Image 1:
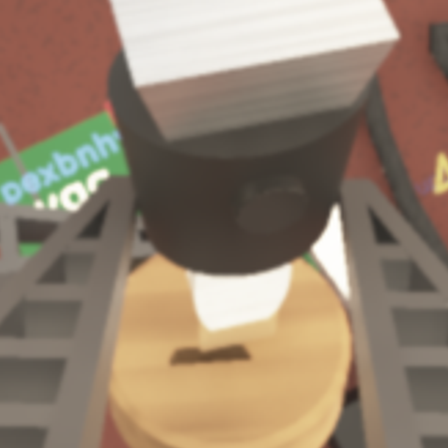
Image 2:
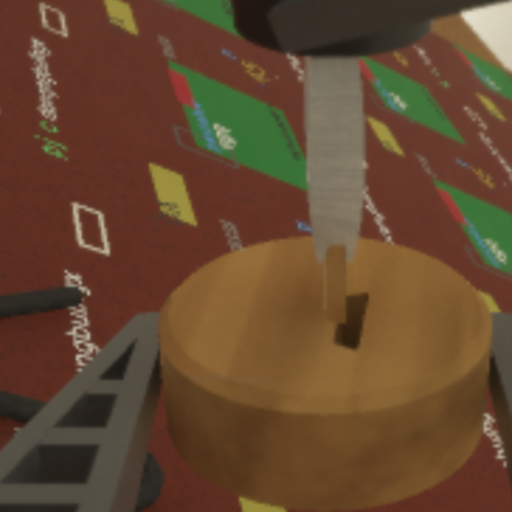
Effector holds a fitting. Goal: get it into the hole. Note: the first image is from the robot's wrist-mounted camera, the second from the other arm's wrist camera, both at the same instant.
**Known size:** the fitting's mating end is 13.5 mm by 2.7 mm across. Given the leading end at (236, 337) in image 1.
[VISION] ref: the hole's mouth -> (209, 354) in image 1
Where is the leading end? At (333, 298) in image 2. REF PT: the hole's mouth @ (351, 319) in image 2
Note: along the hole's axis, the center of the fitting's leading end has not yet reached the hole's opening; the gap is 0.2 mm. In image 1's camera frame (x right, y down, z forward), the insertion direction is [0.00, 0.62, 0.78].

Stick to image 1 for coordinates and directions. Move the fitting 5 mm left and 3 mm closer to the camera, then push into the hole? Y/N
No. Turn the fitting 10° clockwise, as seen from its tail end. Then make that move, and slide it straight in.
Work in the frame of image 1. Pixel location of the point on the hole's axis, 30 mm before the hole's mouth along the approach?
(207, 256)
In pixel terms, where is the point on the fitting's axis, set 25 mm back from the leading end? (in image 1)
(237, 256)
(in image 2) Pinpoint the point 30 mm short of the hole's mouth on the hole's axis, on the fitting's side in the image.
(352, 92)
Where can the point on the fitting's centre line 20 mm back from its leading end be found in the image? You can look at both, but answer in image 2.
(332, 156)
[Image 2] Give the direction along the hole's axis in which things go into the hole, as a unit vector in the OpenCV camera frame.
[0.01, 0.85, 0.52]
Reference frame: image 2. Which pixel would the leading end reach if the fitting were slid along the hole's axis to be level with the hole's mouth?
(333, 299)
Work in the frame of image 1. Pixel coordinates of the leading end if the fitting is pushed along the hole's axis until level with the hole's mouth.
(236, 337)
